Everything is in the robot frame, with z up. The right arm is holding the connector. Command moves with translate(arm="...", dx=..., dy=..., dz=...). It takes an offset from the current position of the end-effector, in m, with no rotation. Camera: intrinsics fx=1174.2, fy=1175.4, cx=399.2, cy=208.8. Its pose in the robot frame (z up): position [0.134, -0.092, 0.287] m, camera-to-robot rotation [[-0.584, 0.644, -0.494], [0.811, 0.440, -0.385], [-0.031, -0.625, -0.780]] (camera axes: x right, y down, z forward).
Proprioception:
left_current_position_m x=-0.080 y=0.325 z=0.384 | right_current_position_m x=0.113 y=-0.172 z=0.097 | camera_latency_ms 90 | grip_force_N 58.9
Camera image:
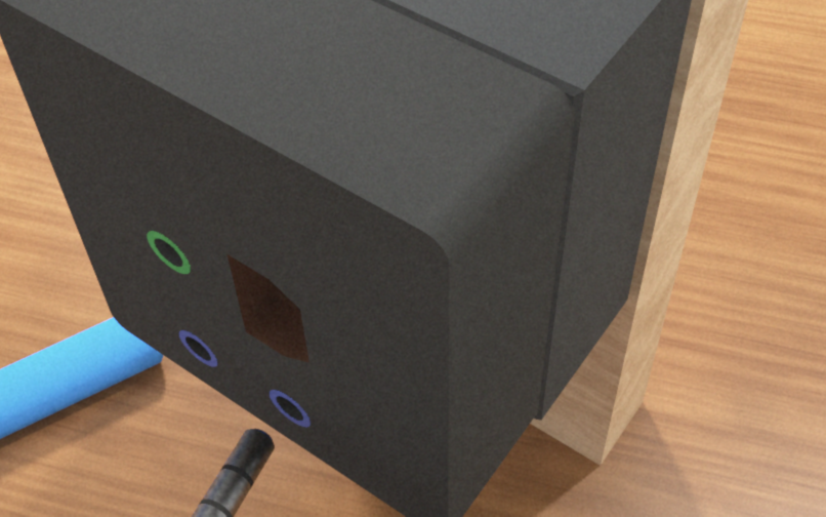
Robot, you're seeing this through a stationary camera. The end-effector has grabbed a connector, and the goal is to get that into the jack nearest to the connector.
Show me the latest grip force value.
58.9 N
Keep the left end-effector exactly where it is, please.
translate(arm="left", dx=0.000, dy=0.000, dz=0.000)
